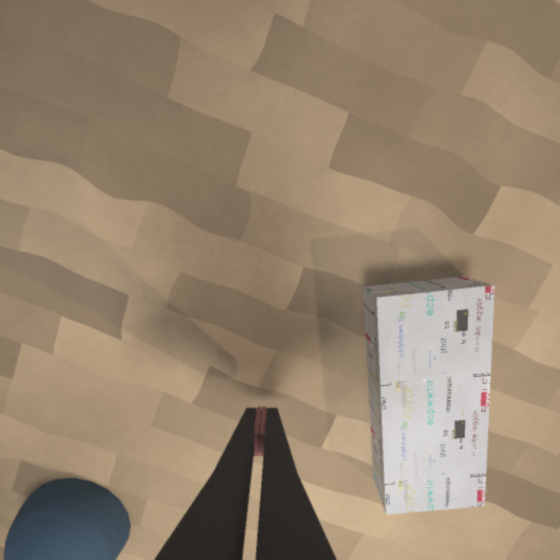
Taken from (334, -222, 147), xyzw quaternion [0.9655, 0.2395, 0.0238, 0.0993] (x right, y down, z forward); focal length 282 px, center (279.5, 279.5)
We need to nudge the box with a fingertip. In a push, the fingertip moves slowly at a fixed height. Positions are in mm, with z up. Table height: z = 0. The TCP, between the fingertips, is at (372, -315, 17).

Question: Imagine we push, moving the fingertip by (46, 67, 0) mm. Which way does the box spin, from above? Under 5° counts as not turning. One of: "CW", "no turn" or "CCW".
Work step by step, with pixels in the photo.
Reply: The push goes from (262, 416) to (405, 349).
In the photo, it goes mostly right.
The center of mass is at (424, 397). Projected to the push's height, it's at (429, 404).
The push's line passes above the center of mass.
Pushing right, above the center of mass, turns it clockwise.
Answer: CW
